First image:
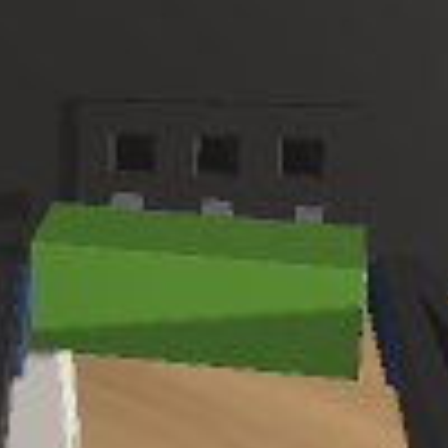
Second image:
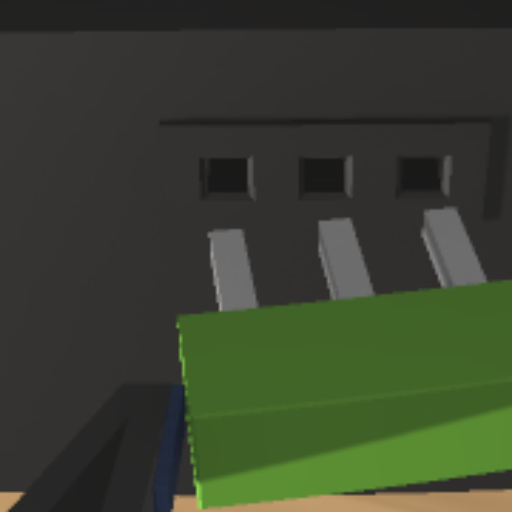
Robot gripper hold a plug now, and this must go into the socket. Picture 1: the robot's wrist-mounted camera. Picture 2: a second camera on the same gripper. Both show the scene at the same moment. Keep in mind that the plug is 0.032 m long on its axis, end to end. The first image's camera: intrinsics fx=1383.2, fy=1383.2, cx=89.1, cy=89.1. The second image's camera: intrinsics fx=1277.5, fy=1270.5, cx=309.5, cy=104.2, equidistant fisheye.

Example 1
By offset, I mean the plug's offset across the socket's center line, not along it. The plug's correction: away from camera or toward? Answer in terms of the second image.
Away from the camera.
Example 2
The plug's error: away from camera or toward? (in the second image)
Toward the camera.
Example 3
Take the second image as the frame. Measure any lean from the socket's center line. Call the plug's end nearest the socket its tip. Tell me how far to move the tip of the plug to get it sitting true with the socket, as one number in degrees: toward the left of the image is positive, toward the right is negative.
-8°
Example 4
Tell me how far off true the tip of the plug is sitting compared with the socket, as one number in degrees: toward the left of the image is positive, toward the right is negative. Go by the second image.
8°
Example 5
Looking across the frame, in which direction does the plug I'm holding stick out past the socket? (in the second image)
To the right.
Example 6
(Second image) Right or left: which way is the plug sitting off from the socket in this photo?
right
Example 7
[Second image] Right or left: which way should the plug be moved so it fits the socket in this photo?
left
